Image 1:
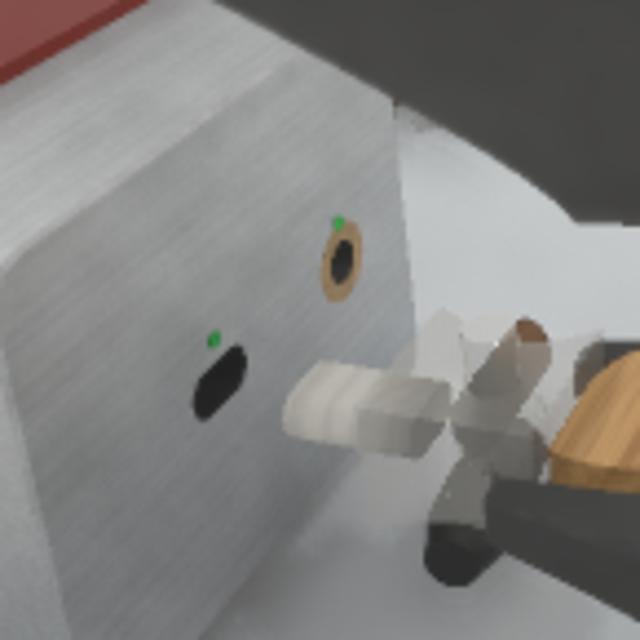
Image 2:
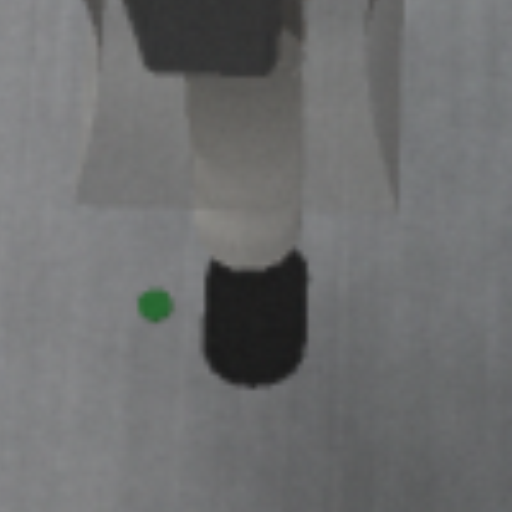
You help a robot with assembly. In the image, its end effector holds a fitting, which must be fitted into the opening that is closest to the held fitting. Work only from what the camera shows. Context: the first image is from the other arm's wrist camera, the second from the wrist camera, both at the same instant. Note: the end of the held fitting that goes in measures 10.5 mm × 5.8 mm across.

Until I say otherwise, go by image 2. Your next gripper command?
It's lined up and straight, so push it straight in.
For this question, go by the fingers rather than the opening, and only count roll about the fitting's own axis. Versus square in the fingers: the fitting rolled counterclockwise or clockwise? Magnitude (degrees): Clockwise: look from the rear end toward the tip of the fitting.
0°
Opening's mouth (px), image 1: (220, 382)
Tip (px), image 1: (307, 397)
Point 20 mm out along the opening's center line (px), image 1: (376, 410)
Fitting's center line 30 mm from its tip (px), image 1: (553, 441)
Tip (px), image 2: (250, 194)
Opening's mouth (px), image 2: (255, 309)
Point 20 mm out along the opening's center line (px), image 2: (246, 94)
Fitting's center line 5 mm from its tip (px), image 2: (248, 138)
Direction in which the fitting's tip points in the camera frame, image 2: [-0.01, 0.47, 0.88]
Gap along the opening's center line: 11.2 mm
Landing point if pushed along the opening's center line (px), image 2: (255, 309)
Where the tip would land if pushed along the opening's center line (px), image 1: (220, 382)
